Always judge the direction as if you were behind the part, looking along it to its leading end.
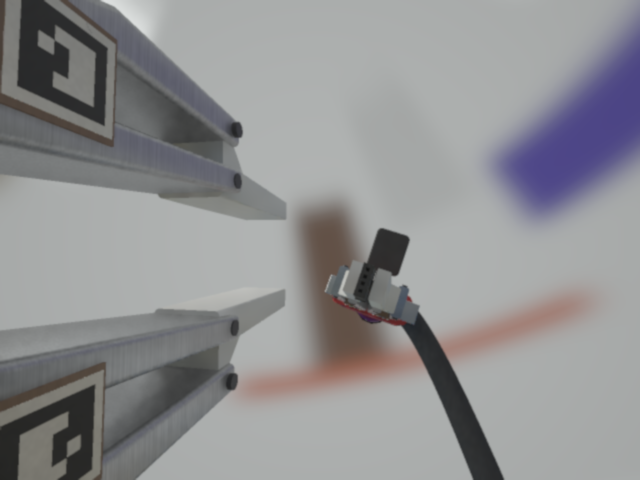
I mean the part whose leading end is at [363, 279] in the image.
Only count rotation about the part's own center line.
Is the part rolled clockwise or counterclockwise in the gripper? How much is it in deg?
0 deg
